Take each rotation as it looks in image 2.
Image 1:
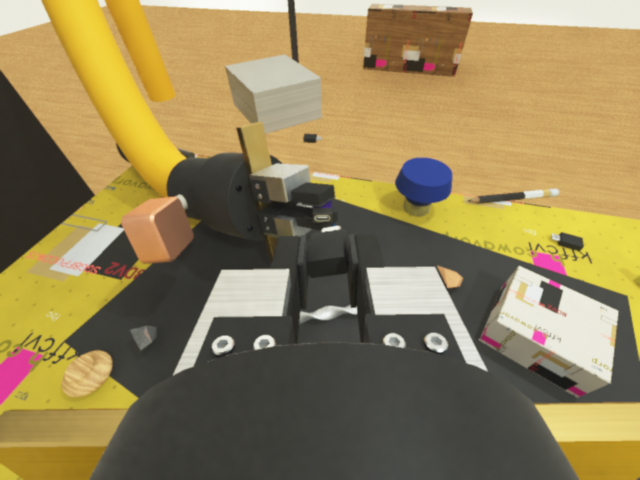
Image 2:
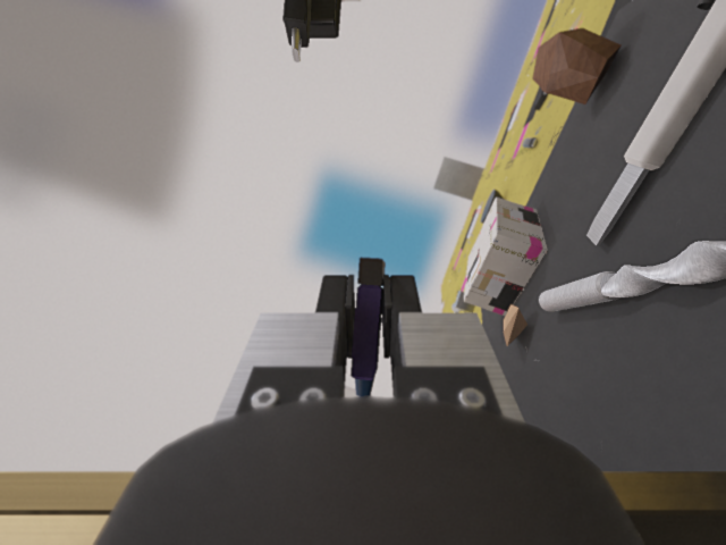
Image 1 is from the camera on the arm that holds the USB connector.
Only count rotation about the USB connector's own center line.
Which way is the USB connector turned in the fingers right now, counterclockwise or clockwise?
clockwise
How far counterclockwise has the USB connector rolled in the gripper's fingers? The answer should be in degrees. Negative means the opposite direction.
-12
